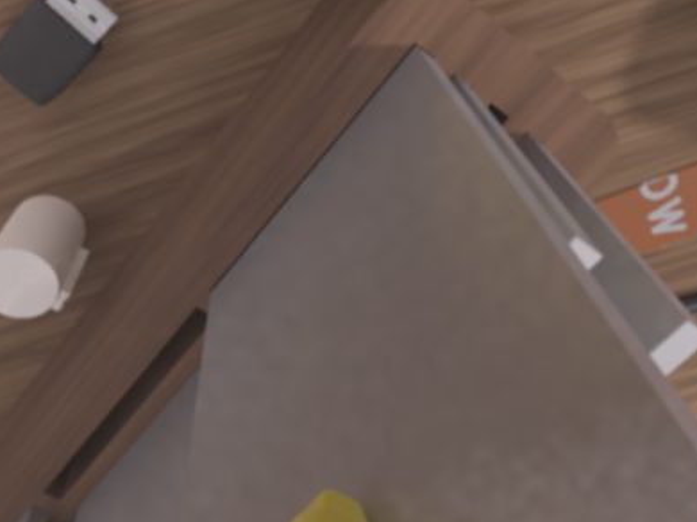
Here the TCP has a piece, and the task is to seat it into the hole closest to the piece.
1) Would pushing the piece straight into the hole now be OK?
Yes. It's lined up and straight, so push it straight in.
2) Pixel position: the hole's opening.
(314, 182)
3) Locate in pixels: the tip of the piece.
(315, 183)
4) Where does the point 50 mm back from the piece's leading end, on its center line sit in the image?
(335, 347)
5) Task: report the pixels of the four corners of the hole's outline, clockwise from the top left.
(415, 42), (435, 58), (228, 302), (209, 291)
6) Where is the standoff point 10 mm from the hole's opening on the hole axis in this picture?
(317, 206)
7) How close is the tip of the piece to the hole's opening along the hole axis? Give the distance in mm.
0 mm
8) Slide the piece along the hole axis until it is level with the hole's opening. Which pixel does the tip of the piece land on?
(315, 183)
